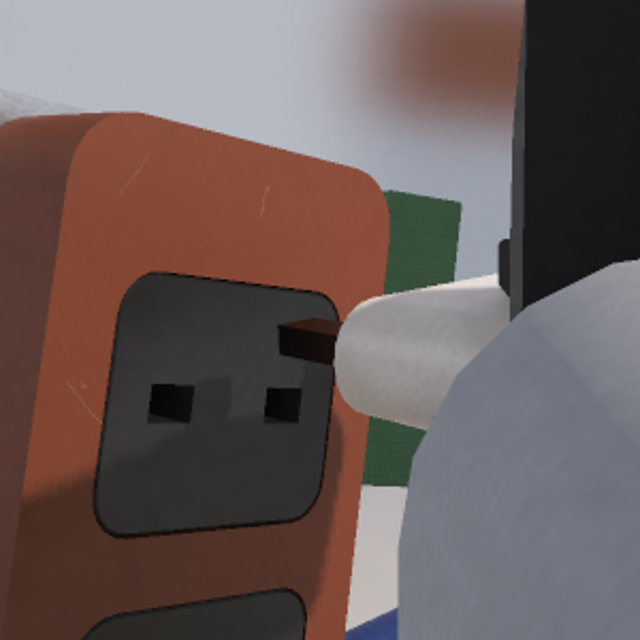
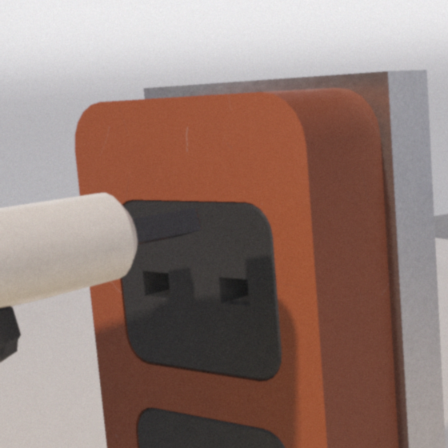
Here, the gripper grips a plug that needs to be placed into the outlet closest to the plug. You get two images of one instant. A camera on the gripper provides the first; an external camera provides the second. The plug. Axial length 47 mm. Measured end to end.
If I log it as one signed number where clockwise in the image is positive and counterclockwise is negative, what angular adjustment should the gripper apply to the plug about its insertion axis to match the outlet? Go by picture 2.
13°

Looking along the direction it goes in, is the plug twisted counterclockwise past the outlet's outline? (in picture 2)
Yes.

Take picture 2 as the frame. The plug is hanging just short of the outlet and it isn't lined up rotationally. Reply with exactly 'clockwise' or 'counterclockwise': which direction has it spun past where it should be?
counterclockwise

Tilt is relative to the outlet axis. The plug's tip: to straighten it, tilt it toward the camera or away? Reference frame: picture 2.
Away, by 6°.

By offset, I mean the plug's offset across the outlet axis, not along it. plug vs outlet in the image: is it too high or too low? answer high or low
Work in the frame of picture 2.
high

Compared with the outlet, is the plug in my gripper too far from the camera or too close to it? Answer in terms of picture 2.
It's too close to the camera.

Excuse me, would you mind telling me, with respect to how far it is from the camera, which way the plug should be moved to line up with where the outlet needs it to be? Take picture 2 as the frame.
Farther from the camera
